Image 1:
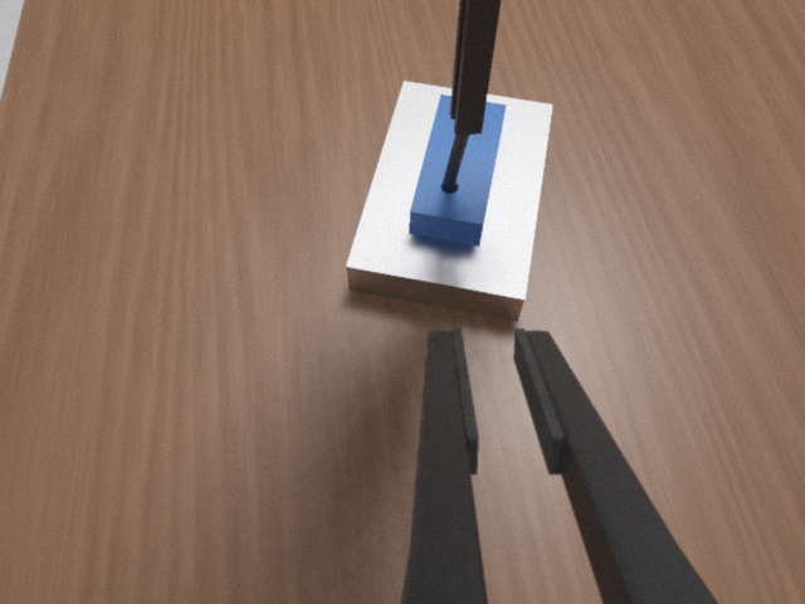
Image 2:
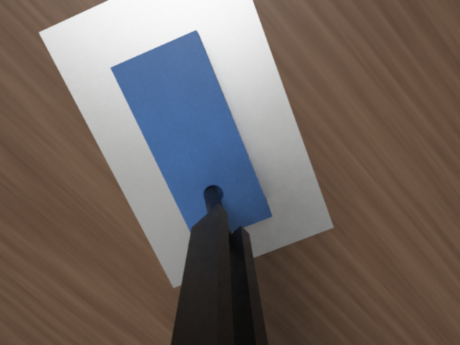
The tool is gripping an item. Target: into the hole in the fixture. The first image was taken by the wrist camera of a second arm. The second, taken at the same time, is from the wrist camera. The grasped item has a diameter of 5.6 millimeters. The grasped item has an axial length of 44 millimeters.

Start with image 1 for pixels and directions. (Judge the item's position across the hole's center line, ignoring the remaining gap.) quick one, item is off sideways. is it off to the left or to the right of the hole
to the left
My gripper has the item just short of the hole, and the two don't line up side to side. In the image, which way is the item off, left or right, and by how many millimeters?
Left, 0.8 mm
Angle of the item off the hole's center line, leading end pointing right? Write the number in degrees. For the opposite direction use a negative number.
-7
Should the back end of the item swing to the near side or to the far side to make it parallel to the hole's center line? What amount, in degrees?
Near side, 1°
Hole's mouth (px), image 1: (449,186)
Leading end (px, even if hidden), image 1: (448,185)
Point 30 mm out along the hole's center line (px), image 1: (454,138)
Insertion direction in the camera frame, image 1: [-0.02, 0.52, 0.85]
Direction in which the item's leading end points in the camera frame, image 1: [-0.14, 0.52, 0.84]
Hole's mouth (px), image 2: (213,194)
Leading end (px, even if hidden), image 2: (211,195)
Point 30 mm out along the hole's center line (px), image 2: (211,227)
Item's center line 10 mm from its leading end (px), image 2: (213,202)
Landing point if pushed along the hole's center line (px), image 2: (211,194)
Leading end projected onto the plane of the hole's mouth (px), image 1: (448,185)
